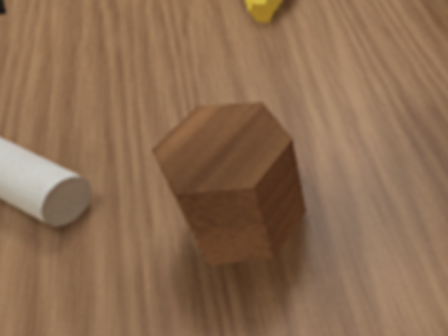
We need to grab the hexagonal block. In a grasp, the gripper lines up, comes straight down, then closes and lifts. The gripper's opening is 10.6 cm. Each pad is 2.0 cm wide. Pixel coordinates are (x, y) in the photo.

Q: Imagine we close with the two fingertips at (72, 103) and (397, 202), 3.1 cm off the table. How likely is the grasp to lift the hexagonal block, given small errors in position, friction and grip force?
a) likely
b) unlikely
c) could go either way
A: a
